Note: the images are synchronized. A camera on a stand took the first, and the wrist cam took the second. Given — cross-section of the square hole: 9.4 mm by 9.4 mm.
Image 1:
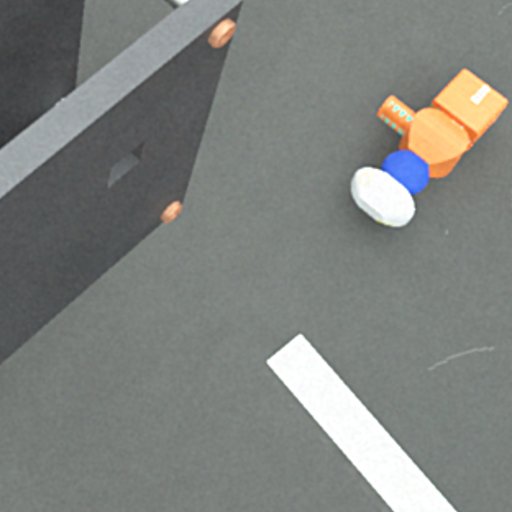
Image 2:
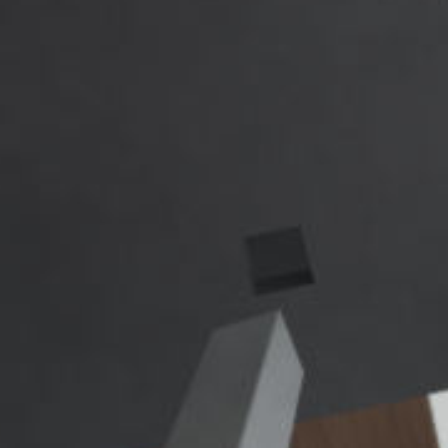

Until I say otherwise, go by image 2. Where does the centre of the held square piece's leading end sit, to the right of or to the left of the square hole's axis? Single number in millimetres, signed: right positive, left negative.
-1.6

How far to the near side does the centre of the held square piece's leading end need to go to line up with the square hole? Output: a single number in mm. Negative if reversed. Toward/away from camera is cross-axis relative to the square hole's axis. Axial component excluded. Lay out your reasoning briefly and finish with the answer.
Image 2: tip at (258, 351), square hole at (277, 261)
Image 1: tip at (280, 352), square hole at (125, 164)
Let g be the gap along the axis, d the offset away from image 2's camera, and s the offset to the right in image 2
s ≈ -1.6 mm
In image 2 it looks 10.6 mm out along the axis: 0.34 g + 0.94 d + 0.01 s = 10.6
In image 1 it looks 45.3 mm out along the axis: 0.97 g + 0.17 d - 0.2 s = 45.3
Solving: g = 47.4 mm, d = -5.8 mm
=> -5.8

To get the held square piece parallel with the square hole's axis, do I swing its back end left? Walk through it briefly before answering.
Tip at (258, 351)
20 mm back along its center line: (239, 416)
If it were straight, that would be at (252, 428)
The difference has a component of 14.1 px left
At about 9.67 px/mm, that's 14.1 / 9.67 = 1.5 mm
Its back end leans asin(1.5 / 20) = 4° that way, so its tip points right
=> No

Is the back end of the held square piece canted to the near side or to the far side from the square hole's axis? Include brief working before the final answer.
Tip at (258, 351)
20 mm back along its center line: (239, 416)
If it were straight, that would be at (252, 428)
The difference has a component of 10.2 px to the near side
At about 8.61 px/mm, that's 10.2 / 8.61 = 1.2 mm
Its back end leans asin(1.2 / 20) = 3° that way, so its tip points to the far side
=> Near side

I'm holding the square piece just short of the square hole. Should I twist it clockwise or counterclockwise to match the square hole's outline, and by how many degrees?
Clockwise, 7 degrees.

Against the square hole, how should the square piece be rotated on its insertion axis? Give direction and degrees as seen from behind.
Clockwise 7°

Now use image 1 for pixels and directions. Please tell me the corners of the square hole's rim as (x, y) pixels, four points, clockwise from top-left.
(111, 168), (144, 140), (140, 161), (107, 188)

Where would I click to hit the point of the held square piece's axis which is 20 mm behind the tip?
(354, 438)

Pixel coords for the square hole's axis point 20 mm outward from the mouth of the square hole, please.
(196, 232)

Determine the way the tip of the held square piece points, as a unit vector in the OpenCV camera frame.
[-0.61, -0.72, 0.34]

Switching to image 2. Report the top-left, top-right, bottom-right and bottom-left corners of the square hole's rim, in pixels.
(238, 238), (300, 225), (314, 283), (254, 296)

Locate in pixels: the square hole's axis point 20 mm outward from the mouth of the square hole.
(274, 311)

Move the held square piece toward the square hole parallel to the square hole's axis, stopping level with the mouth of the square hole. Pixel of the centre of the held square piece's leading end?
(269, 223)

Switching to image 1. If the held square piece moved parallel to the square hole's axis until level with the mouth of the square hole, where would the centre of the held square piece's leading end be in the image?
(104, 181)
